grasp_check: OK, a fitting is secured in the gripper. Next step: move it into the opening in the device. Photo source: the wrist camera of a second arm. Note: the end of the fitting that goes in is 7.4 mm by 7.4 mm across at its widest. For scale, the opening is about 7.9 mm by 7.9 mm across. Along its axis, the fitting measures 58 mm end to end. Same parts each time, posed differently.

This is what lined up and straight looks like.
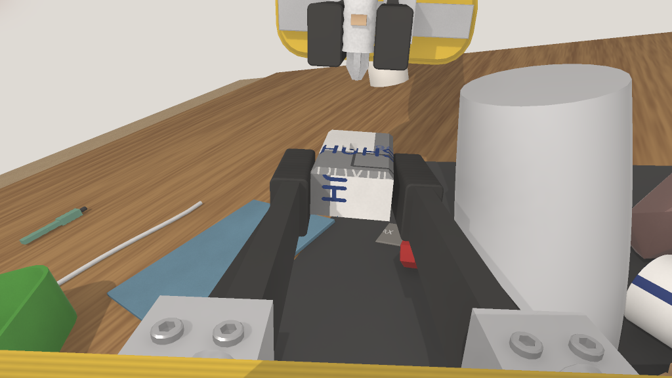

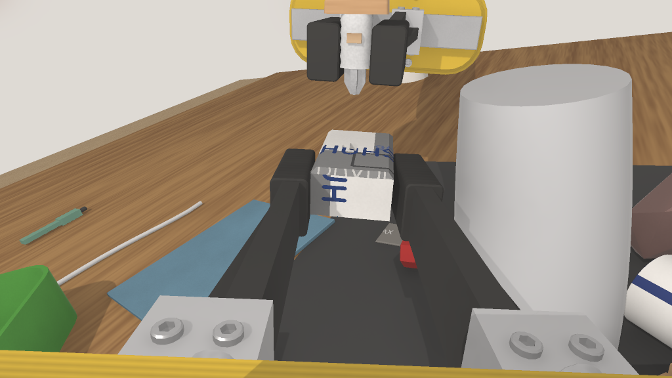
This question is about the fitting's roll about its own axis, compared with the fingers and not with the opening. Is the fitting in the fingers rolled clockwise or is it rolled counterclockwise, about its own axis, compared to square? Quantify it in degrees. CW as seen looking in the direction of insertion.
0°
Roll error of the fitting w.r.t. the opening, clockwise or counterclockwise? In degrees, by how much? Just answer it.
4° clockwise
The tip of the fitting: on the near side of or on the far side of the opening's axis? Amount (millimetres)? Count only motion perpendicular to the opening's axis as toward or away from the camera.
4 mm to the far side
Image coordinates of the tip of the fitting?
(354, 94)
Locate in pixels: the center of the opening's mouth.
(353, 146)

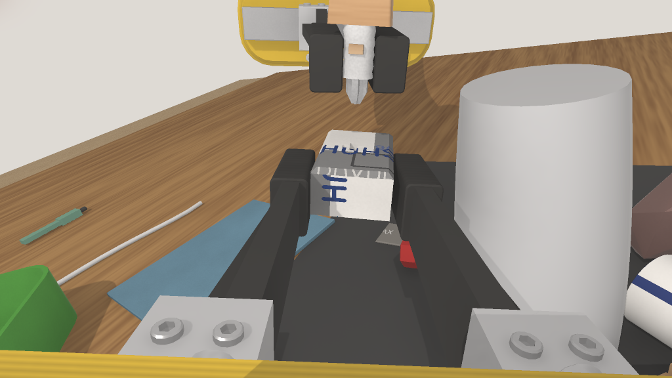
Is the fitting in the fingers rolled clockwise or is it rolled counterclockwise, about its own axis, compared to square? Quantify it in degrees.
18° clockwise
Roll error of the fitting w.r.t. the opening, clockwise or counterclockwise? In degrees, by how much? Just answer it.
7° clockwise
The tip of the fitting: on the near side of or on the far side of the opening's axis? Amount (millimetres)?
3 mm to the far side
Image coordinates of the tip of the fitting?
(356, 103)
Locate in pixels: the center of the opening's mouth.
(353, 146)

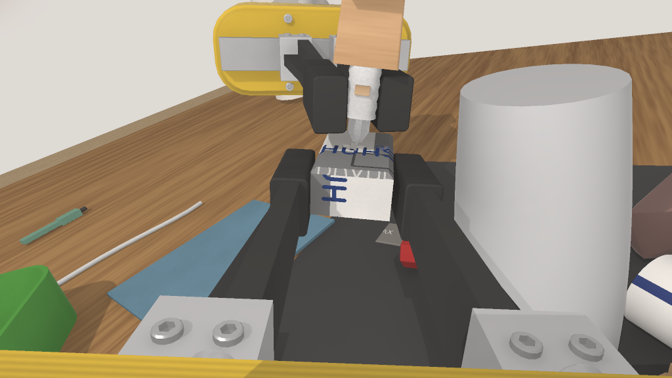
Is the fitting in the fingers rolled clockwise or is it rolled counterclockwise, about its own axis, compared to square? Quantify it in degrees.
17° clockwise
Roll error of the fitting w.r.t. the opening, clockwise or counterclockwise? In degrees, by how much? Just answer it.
0°
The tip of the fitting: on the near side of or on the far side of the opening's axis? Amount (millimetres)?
5 mm to the near side
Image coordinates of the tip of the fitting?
(357, 141)
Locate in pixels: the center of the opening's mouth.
(353, 146)

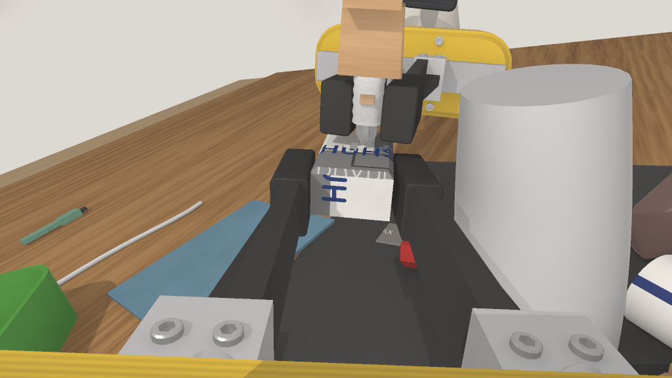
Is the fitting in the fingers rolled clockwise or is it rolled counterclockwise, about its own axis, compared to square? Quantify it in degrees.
6° counterclockwise
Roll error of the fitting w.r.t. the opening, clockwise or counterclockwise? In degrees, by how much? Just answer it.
2° clockwise
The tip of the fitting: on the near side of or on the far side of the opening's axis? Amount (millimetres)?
0 mm
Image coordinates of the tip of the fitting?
(365, 143)
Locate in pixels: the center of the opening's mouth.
(353, 146)

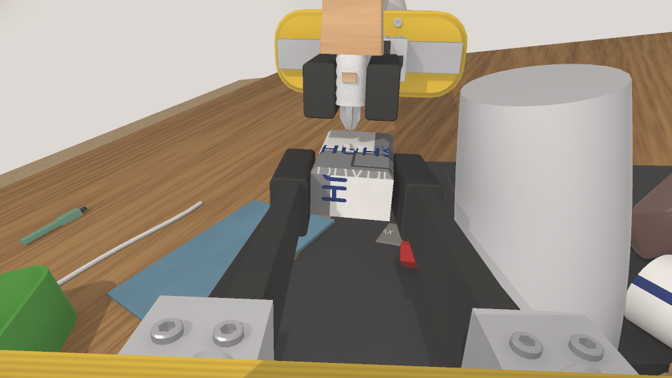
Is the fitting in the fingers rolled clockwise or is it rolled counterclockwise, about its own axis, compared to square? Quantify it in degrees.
4° clockwise
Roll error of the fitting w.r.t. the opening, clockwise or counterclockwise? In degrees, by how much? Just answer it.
4° clockwise
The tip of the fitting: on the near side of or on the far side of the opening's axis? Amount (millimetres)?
2 mm to the far side
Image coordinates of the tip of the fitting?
(350, 129)
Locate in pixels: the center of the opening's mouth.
(353, 146)

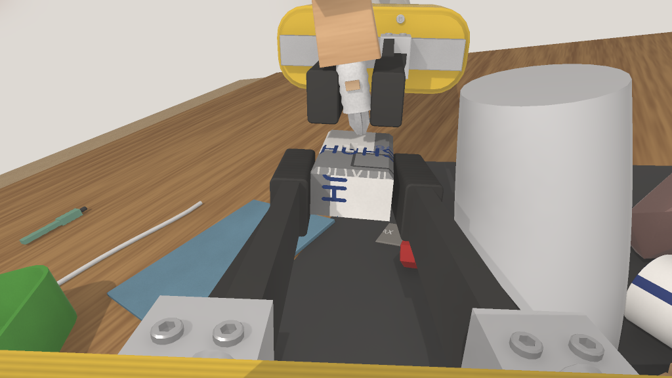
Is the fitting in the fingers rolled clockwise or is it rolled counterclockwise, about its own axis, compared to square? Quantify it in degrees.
0°
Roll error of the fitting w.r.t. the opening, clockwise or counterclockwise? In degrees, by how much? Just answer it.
0°
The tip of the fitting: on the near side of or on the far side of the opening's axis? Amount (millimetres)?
3 mm to the far side
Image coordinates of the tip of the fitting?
(361, 133)
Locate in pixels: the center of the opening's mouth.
(353, 146)

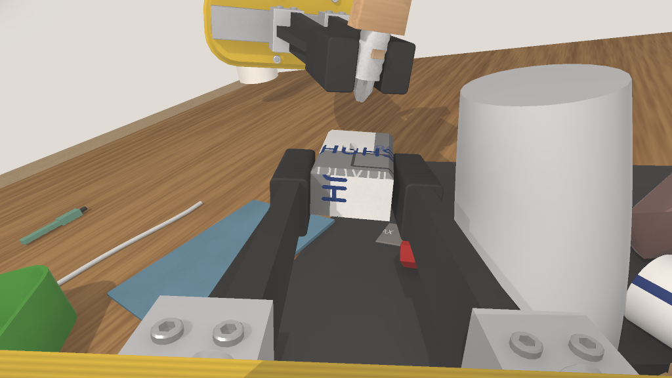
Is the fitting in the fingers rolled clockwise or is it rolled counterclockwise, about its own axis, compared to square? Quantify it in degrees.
10° counterclockwise
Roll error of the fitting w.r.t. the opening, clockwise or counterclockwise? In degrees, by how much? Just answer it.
34° counterclockwise
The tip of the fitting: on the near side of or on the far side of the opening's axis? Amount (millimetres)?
15 mm to the far side
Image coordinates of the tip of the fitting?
(360, 100)
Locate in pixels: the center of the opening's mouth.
(353, 146)
